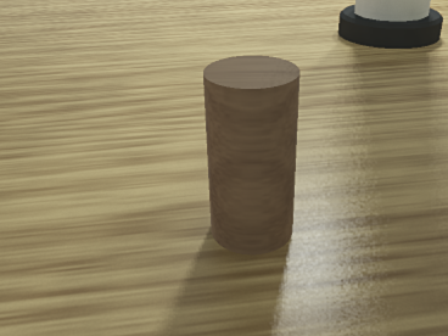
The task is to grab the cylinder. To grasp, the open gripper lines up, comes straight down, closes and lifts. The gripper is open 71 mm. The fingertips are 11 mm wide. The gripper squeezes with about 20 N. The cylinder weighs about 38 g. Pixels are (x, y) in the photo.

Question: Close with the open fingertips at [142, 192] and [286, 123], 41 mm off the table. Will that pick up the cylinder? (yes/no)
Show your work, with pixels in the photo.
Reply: Way in: clear.
The fingers overlap it by 29 mm from their tips.
Width at the pads: 33 mm
Once gripped, the pads press on it head-on.
Weight: about 38 g
Center of mass: [251, 155], 1 mm horizontally from the middle of where it's gripped
The pads can hold that.
Answer: yes
